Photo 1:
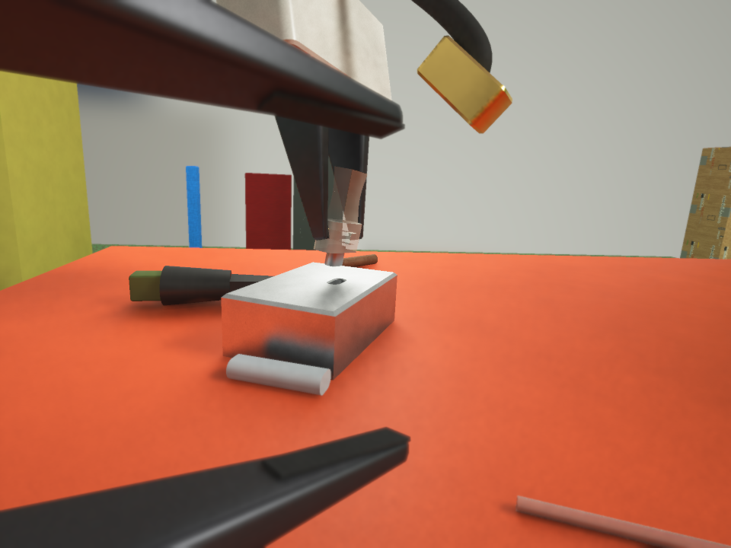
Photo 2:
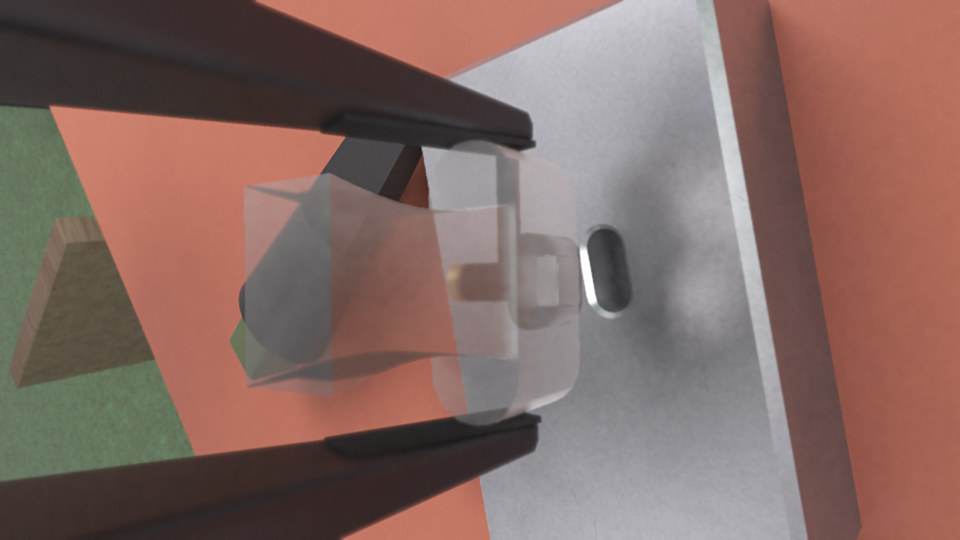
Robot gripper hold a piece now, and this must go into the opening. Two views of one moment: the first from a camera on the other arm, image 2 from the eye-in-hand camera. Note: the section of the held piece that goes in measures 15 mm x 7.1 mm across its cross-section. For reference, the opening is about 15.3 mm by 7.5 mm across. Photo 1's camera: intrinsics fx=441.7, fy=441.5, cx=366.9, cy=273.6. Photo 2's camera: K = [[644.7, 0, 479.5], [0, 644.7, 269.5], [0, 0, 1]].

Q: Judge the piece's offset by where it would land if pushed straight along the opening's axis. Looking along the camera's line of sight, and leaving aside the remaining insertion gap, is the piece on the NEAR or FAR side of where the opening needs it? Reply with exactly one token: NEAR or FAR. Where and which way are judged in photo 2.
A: FAR
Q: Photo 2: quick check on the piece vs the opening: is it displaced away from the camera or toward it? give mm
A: away from the camera, 3 mm
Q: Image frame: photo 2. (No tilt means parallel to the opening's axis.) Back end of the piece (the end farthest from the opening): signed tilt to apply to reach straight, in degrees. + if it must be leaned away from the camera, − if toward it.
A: 7.5°
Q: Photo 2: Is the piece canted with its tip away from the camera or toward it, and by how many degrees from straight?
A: Tip away from the camera, 7.5°
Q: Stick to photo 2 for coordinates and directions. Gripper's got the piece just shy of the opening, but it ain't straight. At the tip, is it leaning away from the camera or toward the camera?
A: Away
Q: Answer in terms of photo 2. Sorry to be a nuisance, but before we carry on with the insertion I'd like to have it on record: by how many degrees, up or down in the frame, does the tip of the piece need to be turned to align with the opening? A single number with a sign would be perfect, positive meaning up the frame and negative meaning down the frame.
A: +5.2°
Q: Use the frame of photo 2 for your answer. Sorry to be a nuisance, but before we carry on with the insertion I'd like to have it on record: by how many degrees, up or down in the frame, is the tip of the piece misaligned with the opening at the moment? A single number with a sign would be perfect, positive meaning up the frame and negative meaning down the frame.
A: -5.2°
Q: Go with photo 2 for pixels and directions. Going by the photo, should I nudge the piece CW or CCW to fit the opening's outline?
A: Nudge it 6.6° CCW.
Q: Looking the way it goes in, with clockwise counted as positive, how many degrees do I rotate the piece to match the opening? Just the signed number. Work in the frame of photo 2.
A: -6.6
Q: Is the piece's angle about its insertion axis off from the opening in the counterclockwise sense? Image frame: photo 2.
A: No.
